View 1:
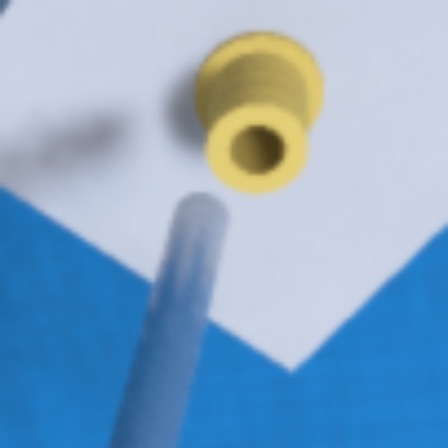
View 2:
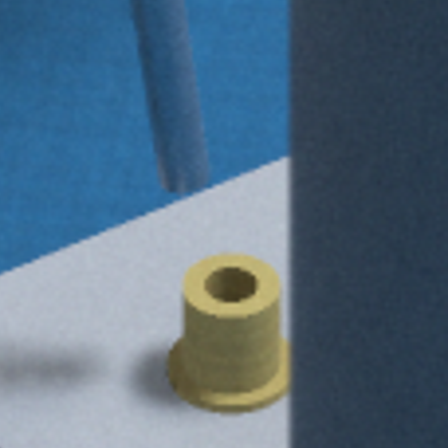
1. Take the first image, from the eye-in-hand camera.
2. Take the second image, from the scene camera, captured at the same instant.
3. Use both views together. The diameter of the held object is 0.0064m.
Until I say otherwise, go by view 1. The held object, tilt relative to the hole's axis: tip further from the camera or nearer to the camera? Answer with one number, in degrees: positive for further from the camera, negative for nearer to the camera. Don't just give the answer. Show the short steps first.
If it were straight, the held object would be seen about 33° from end-on
It's seen about 35° from end-on
Its back end leans 35 - 33 = 2° further from the camera, so its tip points nearer to the camera
=> -2
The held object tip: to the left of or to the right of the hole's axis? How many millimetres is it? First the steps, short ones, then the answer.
Tip at (201, 216), hole at (257, 150)
Gap along the axis ≈ 15.1 mm
Pushed straight in, it lands at (206, 146)
Its miss has a component of 51.1 px to the left
Scale that way ≈ 8.48 px/mm
Offset = 51.1 / 8.48 = 6.0 mm
=> left, 6.0 mm
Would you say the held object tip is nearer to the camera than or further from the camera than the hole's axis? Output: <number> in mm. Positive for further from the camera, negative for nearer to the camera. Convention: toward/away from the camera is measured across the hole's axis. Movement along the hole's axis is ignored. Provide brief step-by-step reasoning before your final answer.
View 1: tip at (201, 216), hole at (257, 150)
View 2: tip at (184, 177), hole at (231, 284)
Let g be the gap along the axis, d the offset away from view 1's camera, and s the offset to the right in view 1
s ≈ -6.0 mm
In view 1 it looks 7.2 mm out along the axis: 0.51 g + 0.86 d + 0.03 s = 7.2
In view 2 it looks 13.0 mm out along the axis: 0.76 g - 0.61 d - 0.24 s = 13.0
Solving: g = 15.0 mm, d = -0.3 mm
=> -0.3
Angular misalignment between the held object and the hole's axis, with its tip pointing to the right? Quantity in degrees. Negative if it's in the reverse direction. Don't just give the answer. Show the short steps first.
Tip at (201, 216)
30 mm back along its center line: (157, 389)
If it were straight, that would be at (190, 386)
The difference has a component of 33.0 px to the left
At about 10.21 px/mm, that's 33.0 / 10.21 = 3.2 mm
Its back end leans asin(3.2 / 30) = 6° that way, so its tip points to the right
=> 6
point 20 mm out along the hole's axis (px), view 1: (255, 246)
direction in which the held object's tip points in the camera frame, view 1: [0.22, -0.67, 0.71]
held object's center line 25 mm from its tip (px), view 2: (158, 11)
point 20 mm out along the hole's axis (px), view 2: (230, 158)
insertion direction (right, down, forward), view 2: [-0.06, 0.72, 0.69]
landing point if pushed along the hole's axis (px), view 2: (186, 271)
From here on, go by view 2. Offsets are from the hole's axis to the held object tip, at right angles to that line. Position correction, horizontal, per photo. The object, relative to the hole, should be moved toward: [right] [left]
Right
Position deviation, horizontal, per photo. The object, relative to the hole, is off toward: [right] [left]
Left
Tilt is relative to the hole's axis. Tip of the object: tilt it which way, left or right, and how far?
6° to the left
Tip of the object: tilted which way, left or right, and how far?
6° to the right
